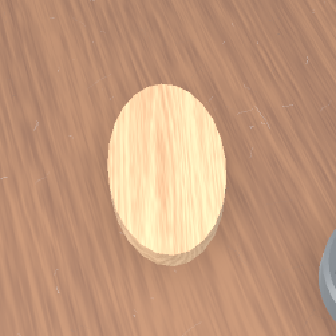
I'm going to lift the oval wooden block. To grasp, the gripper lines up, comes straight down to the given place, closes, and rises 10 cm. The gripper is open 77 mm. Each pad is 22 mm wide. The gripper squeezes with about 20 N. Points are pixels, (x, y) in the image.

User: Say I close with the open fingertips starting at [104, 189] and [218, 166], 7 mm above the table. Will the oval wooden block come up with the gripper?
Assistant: No
